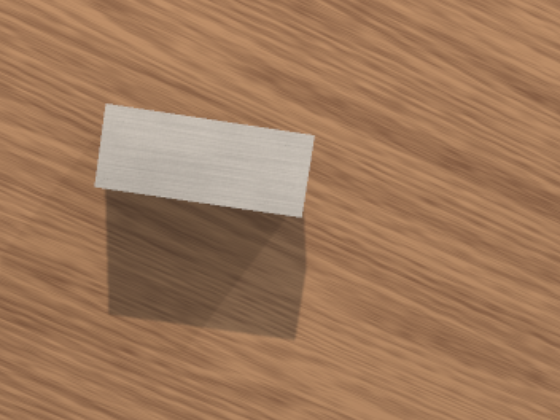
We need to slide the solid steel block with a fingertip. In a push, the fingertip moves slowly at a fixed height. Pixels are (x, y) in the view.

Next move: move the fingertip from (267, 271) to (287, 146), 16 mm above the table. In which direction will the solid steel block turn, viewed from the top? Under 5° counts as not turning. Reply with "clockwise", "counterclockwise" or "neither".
counterclockwise
